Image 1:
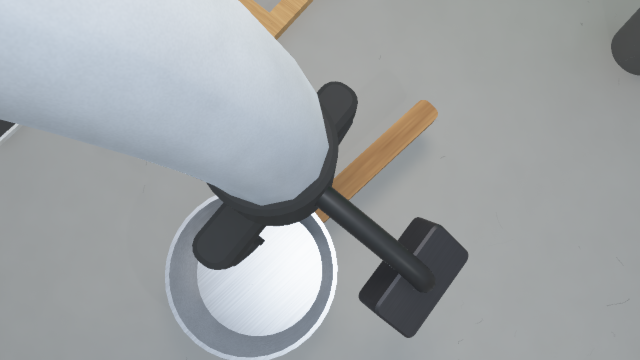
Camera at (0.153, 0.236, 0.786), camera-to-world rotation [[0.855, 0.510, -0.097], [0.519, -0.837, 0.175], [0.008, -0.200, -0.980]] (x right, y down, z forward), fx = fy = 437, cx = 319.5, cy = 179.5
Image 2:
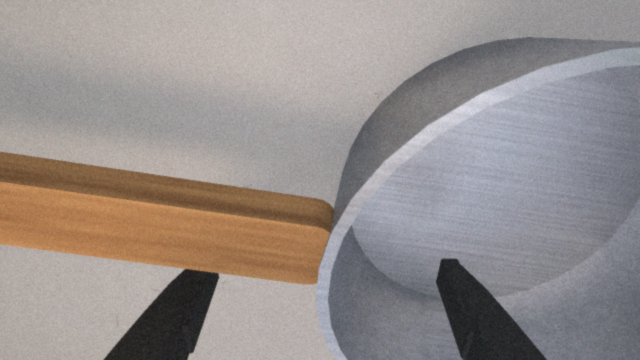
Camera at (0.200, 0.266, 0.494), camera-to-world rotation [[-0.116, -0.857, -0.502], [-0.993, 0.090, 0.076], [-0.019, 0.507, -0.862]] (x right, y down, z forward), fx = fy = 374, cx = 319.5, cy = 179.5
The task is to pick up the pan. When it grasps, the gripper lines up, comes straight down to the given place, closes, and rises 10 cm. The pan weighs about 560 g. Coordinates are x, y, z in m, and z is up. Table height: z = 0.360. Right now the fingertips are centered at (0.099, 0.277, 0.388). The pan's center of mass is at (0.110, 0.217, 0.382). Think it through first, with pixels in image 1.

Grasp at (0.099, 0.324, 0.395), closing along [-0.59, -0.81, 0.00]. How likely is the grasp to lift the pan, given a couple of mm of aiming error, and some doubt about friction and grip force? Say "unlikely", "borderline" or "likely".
Open fingertips: (273, 173) and (357, 139)
Their height above the table: 0.035 m
Way in: clear.
Between the pads: nothing. They close 0.010 m to the side of it.
Answer: unlikely
